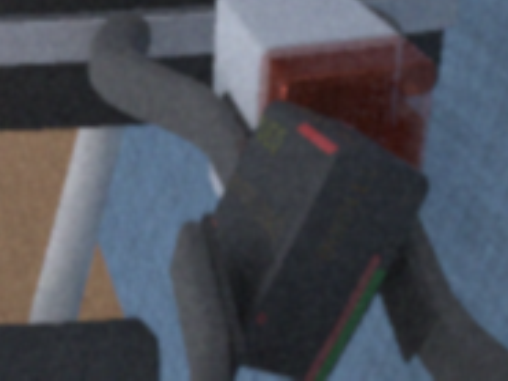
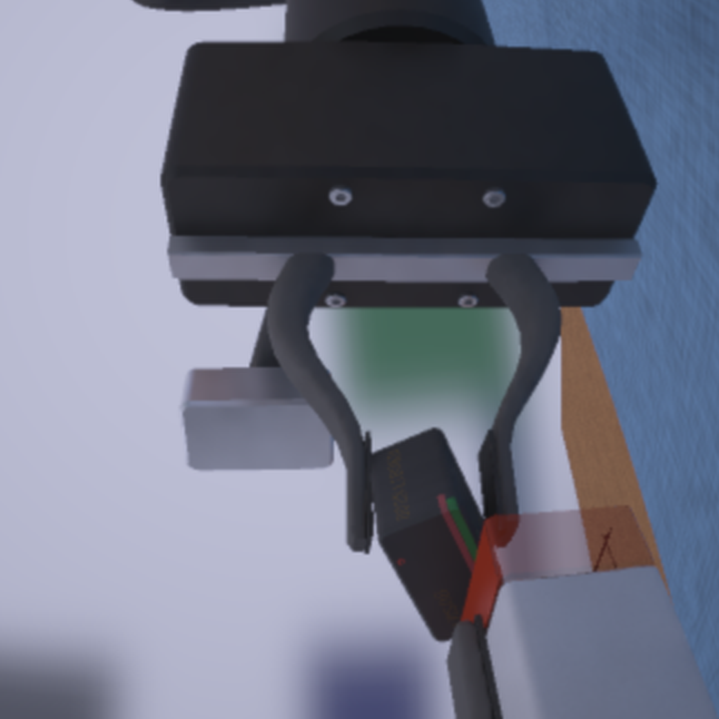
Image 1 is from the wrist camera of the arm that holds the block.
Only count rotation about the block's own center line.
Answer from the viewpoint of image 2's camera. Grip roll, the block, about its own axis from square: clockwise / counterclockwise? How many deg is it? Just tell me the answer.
Counterclockwise, 26°

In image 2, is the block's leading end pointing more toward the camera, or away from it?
Toward

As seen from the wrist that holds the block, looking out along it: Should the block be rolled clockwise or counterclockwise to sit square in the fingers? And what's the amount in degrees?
Counterclockwise, 26°
